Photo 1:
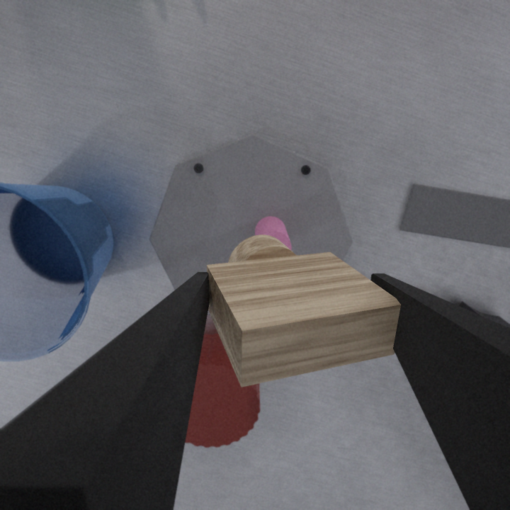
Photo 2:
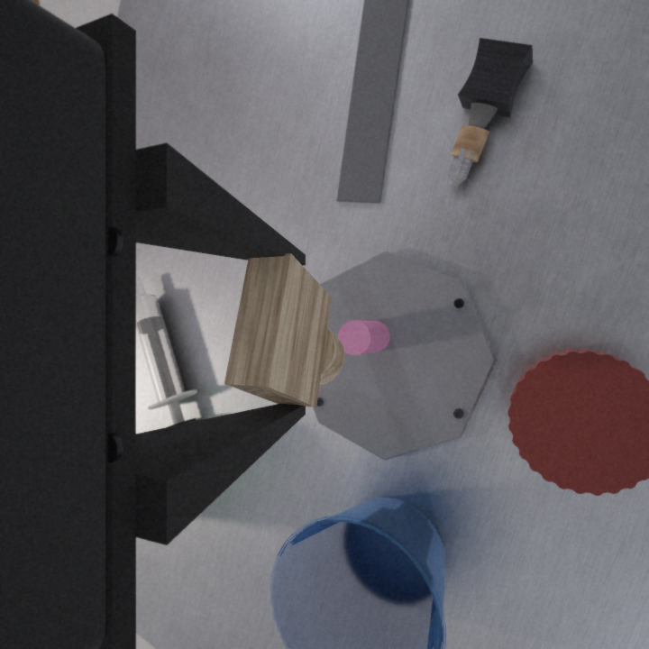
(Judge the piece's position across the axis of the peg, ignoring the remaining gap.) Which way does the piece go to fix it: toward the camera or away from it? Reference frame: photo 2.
Toward the camera, 4.0 mm.
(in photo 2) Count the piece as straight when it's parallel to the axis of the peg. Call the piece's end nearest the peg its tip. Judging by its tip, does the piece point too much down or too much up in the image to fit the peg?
down
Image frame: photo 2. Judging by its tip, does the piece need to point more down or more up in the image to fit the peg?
up
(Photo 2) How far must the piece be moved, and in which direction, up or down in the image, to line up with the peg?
6.2 mm up
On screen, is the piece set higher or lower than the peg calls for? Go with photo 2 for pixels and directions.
lower
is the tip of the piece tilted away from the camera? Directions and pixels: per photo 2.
yes
